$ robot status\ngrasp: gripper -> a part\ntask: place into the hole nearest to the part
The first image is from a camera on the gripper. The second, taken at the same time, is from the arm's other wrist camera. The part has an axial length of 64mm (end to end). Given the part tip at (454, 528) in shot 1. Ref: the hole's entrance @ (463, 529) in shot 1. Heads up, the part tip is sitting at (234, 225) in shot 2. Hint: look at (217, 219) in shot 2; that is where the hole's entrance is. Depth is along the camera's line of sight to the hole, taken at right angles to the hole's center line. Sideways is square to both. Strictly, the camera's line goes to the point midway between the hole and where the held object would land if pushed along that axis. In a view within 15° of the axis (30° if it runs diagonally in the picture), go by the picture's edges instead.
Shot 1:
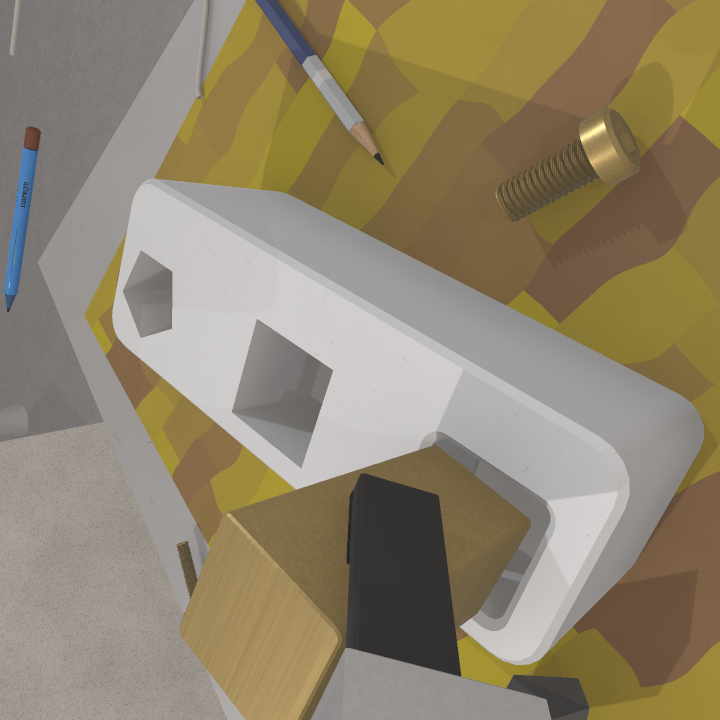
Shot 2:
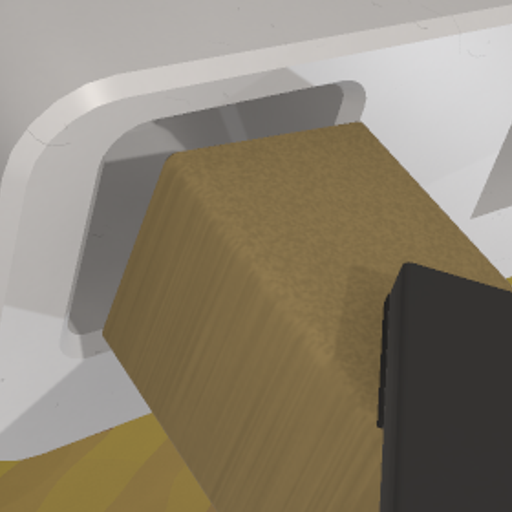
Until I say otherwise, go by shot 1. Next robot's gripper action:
Turn the part 4.3° anticlockwise, as seen from its rear end. Then push it straight in.
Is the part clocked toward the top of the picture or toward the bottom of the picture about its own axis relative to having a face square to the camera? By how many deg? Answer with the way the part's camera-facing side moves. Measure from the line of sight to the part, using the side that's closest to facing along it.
27.2° up
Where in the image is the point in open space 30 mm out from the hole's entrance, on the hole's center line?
(385, 574)
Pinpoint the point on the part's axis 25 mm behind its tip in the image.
(391, 561)
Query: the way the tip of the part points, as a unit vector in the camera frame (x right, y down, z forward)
[0.62, -0.08, 0.78]
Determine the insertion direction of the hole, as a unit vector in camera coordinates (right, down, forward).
[0.63, -0.11, 0.77]
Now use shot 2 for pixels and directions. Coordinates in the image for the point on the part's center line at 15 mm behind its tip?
(302, 314)
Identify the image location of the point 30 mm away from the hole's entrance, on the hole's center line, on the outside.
(362, 400)
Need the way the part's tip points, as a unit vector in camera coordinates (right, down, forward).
[-0.59, -0.60, 0.54]
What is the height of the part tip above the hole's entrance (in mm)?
2
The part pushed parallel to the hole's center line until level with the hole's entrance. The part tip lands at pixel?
(226, 216)
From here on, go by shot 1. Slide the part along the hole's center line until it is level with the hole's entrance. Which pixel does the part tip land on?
(458, 526)
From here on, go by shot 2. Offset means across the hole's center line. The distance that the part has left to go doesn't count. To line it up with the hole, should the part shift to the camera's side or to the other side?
the camera's side
